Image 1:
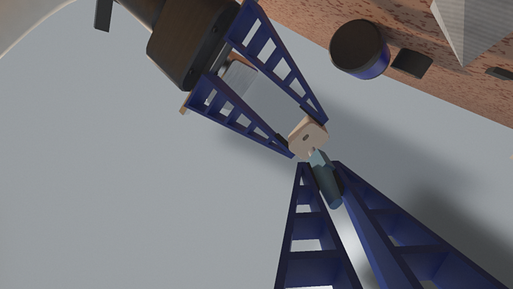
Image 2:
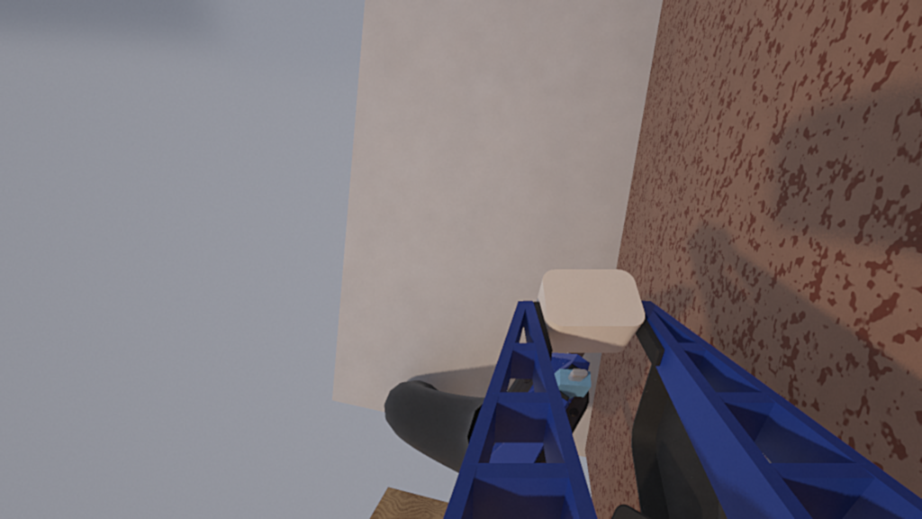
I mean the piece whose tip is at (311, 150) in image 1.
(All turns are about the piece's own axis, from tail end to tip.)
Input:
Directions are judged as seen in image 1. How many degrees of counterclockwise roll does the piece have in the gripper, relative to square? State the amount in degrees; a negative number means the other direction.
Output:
-31
